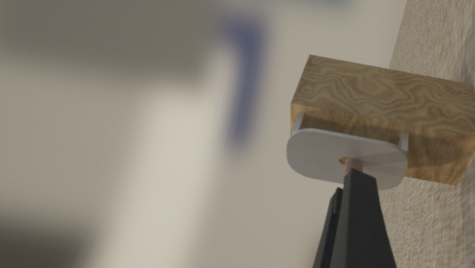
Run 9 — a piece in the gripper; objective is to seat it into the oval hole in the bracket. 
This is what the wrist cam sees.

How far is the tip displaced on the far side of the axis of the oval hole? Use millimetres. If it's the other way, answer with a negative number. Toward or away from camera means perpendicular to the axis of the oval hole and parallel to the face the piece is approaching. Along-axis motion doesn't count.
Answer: 0.0
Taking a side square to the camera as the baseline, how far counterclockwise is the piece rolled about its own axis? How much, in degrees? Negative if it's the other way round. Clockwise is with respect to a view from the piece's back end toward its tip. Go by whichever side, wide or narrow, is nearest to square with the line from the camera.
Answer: -25
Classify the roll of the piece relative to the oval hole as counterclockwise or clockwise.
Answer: clockwise
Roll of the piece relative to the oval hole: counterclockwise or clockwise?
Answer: clockwise
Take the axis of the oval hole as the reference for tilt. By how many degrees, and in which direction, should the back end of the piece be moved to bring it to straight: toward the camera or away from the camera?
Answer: 11°, away from the camera
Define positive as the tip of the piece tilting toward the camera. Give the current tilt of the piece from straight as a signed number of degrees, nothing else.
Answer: -11
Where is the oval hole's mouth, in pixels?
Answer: (348, 161)
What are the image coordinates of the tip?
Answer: (354, 163)
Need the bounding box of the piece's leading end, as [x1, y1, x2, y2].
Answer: [345, 158, 362, 169]
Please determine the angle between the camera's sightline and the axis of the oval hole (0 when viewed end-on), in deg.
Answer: 51°
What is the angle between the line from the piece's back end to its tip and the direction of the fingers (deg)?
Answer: 0°
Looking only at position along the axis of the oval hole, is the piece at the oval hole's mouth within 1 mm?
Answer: yes
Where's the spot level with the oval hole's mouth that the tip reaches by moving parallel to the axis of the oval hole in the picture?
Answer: (354, 162)
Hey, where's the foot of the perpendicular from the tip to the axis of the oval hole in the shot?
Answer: (347, 162)
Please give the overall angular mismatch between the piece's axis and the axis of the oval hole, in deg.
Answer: 12°
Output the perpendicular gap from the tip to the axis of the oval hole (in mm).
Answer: 3.1 mm
